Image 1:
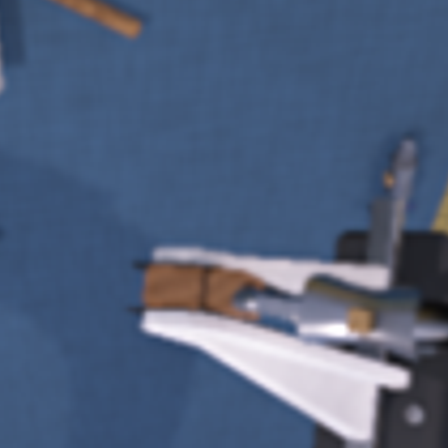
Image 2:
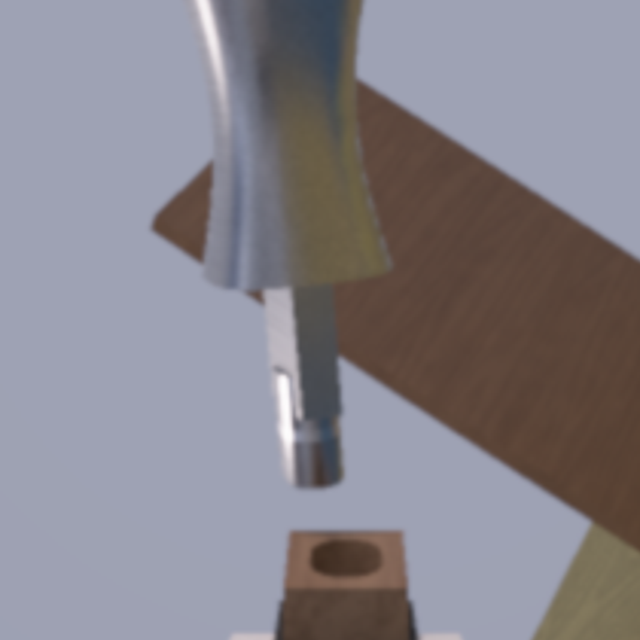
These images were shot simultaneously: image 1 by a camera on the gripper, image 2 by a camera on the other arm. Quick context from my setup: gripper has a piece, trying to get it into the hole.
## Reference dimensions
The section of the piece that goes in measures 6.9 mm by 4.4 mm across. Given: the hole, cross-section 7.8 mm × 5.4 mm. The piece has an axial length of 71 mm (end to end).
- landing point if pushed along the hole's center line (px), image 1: [227, 297]
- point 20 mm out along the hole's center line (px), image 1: [337, 298]
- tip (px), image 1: [240, 298]

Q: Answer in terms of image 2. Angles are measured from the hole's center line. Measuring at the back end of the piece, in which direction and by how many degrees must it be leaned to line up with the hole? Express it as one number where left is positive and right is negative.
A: -4°

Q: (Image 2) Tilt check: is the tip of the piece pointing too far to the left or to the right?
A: right
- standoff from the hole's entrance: 3 mm
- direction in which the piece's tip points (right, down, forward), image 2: [0.08, 0.99, 0.10]

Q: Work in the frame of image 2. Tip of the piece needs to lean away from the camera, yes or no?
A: Yes

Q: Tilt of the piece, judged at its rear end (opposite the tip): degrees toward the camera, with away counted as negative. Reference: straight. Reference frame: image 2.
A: -2°
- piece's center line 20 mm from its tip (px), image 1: [330, 310]

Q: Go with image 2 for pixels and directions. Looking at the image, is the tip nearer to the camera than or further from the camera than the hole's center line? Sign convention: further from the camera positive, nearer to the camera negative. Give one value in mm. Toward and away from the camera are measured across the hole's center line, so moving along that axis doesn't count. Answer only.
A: +10

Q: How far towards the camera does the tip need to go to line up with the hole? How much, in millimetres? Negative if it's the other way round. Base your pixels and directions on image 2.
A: +10
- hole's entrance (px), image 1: [250, 294]
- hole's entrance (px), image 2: [346, 557]

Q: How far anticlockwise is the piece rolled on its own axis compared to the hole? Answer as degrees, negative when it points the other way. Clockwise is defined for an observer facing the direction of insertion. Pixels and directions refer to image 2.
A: +17
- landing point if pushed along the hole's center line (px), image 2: [313, 512]
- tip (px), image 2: [312, 477]
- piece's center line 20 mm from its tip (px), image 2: [292, 232]
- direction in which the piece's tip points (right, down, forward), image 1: [-0.92, -0.13, 0.38]

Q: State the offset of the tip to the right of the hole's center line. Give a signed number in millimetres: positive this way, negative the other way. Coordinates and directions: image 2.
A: -3

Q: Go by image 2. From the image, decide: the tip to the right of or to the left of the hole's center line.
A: left
